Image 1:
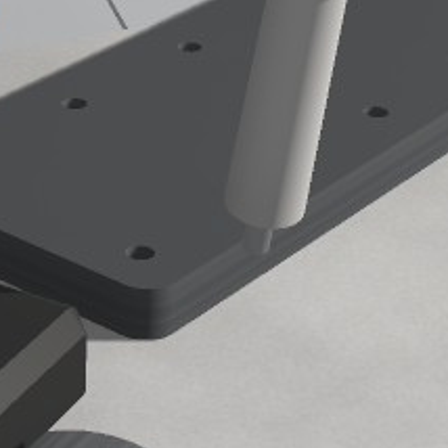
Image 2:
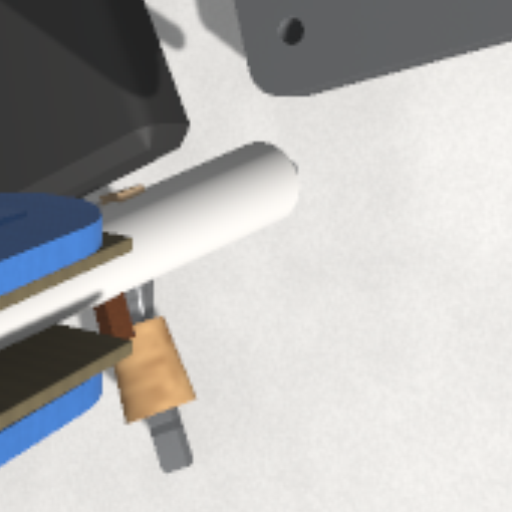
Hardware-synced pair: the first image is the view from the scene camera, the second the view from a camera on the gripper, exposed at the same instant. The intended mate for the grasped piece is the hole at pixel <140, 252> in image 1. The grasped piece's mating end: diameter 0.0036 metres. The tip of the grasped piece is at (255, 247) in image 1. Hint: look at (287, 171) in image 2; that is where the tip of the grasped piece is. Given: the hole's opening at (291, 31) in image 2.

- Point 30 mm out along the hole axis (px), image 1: (147, 60)
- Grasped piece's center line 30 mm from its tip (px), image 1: (293, 59)
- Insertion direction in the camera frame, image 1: [-0.04, 0.87, 0.48]
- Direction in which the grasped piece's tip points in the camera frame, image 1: [-0.14, 0.80, 0.59]
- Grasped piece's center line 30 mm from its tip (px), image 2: (174, 221)
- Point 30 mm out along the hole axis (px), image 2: (187, 18)
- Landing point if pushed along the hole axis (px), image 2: (315, 169)
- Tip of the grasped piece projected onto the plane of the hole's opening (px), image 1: (251, 304)
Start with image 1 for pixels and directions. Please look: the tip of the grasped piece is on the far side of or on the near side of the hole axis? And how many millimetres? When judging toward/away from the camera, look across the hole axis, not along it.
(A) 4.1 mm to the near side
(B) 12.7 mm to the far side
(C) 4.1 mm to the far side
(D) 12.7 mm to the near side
D
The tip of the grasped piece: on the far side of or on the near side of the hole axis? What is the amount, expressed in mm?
Near side, 12.7 mm
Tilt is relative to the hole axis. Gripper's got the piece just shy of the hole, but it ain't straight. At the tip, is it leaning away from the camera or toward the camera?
Away
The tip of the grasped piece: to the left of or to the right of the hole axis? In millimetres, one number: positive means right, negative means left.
15.9
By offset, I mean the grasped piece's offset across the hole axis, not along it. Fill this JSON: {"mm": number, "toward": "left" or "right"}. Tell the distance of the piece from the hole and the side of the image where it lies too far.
{"mm": 15.9, "toward": "right"}
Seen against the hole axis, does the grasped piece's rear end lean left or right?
Right
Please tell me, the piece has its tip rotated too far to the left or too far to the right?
Too far to the left.
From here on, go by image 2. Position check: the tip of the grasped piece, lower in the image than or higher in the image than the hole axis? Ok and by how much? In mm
Lower, 19.9 mm
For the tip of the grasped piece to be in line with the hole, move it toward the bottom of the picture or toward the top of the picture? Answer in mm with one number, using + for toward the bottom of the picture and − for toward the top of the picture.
-19.9
